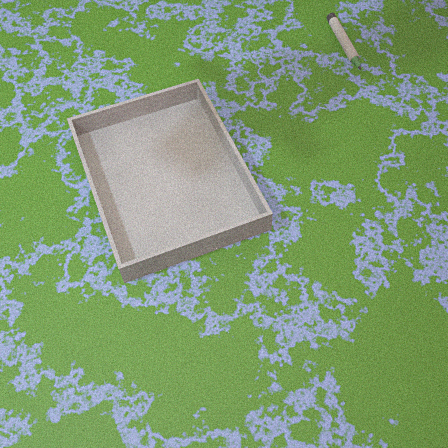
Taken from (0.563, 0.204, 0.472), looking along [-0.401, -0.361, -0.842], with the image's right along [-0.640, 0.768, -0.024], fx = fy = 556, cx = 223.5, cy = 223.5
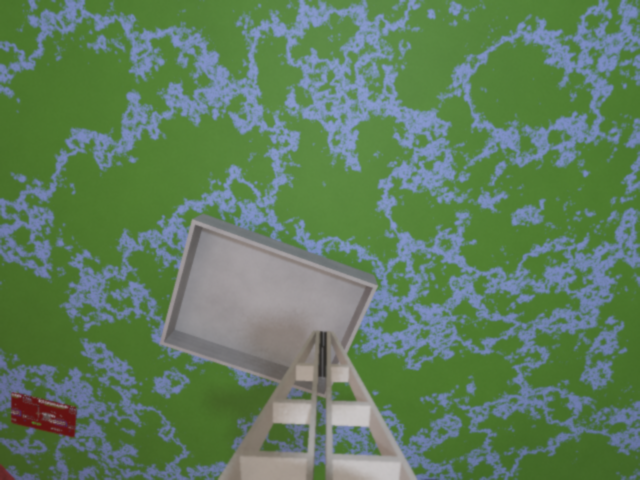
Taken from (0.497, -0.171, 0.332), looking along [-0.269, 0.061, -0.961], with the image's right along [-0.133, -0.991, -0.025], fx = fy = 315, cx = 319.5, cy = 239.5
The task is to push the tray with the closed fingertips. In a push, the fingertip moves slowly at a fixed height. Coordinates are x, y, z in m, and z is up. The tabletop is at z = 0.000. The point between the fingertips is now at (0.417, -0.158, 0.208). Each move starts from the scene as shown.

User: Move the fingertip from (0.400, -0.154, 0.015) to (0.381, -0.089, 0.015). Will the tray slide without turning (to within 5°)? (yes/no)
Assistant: no

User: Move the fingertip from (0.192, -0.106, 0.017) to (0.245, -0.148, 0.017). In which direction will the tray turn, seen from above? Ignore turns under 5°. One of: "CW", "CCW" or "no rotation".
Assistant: CCW

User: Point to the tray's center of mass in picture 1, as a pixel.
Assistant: (165, 175)

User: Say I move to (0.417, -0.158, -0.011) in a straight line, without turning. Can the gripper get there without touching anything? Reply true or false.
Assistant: false

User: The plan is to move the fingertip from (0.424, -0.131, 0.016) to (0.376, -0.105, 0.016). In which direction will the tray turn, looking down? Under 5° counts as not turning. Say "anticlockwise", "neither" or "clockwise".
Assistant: neither
